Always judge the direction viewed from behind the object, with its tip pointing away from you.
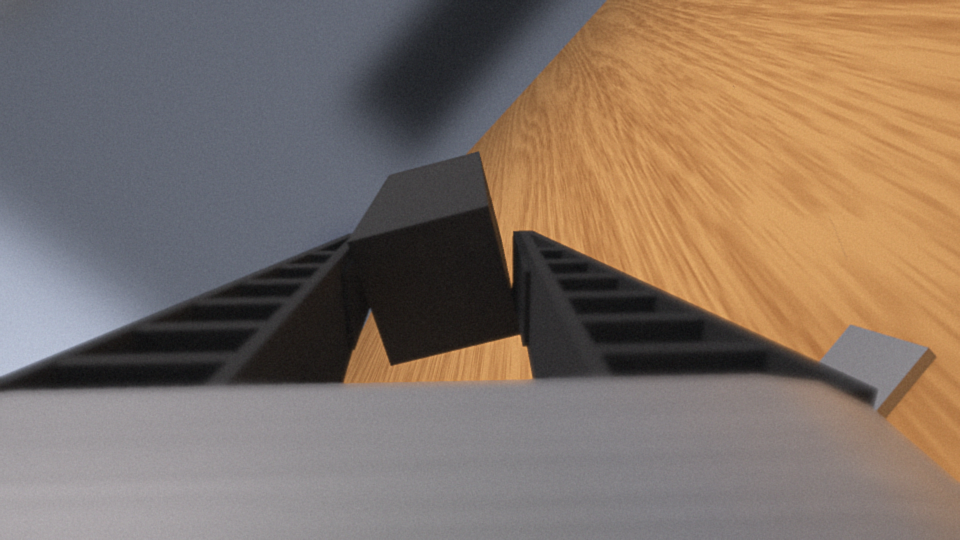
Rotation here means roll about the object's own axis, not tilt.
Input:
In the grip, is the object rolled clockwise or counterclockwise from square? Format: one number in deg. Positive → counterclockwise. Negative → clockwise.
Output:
14

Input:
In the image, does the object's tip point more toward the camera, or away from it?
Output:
Away

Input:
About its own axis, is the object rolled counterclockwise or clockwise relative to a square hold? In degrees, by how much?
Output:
14 deg counterclockwise
